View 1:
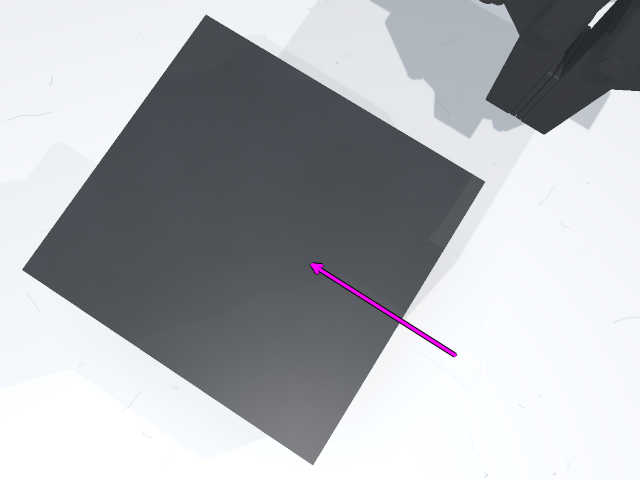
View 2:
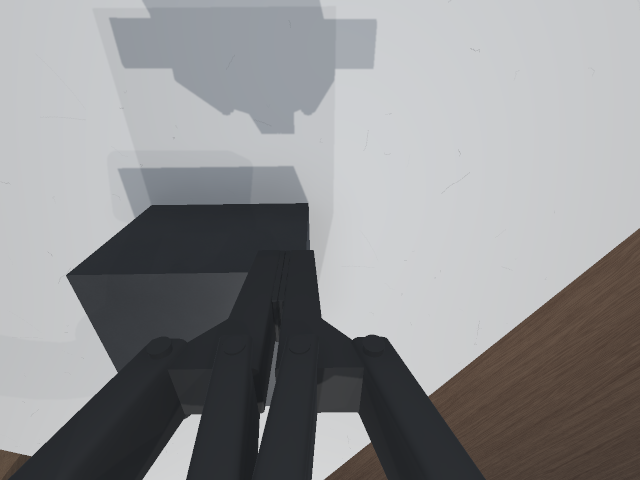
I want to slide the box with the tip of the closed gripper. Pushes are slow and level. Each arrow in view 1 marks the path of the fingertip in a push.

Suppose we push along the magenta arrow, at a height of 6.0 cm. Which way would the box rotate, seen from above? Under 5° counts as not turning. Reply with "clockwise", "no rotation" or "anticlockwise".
no rotation
